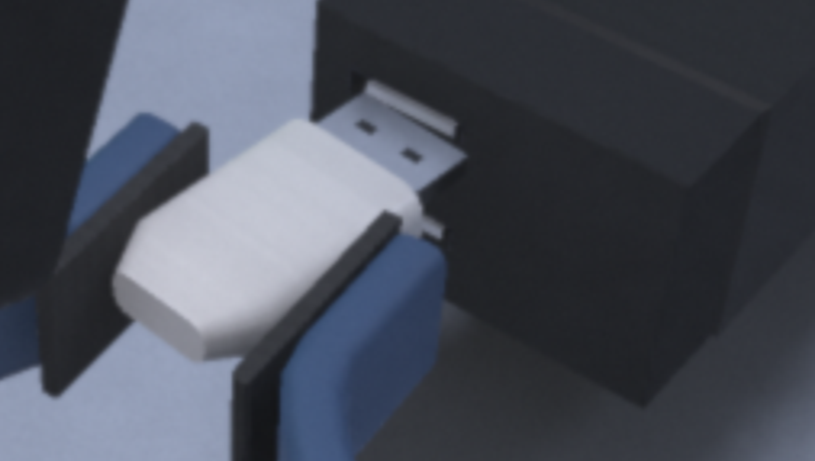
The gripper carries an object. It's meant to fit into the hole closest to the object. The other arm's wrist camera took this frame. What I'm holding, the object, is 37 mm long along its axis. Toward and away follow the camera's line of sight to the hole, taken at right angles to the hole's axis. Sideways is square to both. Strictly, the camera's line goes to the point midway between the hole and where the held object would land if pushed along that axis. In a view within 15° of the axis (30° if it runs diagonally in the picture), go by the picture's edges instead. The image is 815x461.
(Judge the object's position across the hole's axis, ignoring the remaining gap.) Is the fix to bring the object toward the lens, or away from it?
Away from the lens, 3 mm.

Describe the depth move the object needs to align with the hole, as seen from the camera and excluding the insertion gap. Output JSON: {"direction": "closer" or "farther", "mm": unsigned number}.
{"direction": "farther", "mm": 3}

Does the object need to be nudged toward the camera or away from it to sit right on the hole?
Away from it

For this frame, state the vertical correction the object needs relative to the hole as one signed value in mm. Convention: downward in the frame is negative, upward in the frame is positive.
+3 mm

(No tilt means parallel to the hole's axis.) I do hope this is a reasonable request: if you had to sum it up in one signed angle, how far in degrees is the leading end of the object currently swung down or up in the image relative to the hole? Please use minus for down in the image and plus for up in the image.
-5°

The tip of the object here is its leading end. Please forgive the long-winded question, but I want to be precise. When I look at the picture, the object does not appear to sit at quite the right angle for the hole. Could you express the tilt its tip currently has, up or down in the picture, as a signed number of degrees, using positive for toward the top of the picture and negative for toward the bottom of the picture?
-5°

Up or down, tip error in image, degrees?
Down 5°

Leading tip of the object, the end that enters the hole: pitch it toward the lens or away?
Away

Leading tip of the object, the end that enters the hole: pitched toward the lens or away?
Toward the lens
